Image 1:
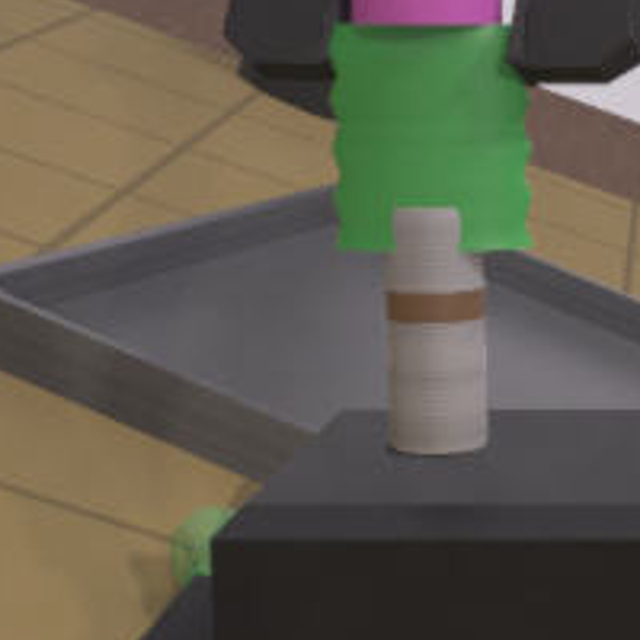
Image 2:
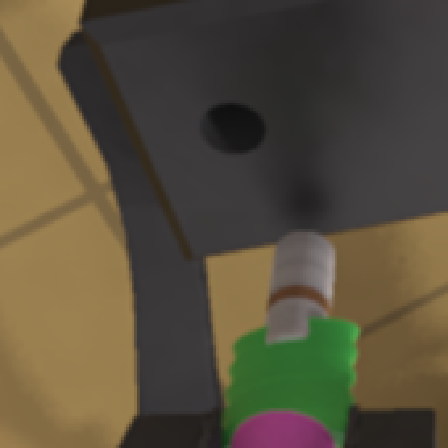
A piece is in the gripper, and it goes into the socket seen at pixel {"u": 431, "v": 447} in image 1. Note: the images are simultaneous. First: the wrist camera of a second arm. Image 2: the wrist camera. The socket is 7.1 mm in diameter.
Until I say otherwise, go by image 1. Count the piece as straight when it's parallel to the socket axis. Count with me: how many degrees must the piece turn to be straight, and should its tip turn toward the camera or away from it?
2 degrees, away from the camera.
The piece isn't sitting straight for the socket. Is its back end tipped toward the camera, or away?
Away
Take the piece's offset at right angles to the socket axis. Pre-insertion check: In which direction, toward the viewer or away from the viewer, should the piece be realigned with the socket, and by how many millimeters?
Away from the viewer, 16.3 mm
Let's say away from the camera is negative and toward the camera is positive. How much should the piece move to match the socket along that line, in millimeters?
-16.3 mm
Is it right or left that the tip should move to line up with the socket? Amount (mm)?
left, 0.6 mm
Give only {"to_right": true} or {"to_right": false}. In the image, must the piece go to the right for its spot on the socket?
{"to_right": false}
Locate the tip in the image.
[439, 444]
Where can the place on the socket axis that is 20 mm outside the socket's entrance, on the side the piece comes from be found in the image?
[423, 195]
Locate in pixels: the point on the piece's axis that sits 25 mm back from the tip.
[429, 92]
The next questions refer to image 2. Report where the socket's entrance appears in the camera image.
[233, 129]
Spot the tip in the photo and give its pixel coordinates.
[304, 253]
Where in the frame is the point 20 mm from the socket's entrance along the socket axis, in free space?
[215, 252]
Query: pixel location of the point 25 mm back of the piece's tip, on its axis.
[287, 413]
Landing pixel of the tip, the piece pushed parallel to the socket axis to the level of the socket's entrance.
[306, 229]
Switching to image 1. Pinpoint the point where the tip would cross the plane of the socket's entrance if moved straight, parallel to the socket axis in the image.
[441, 499]
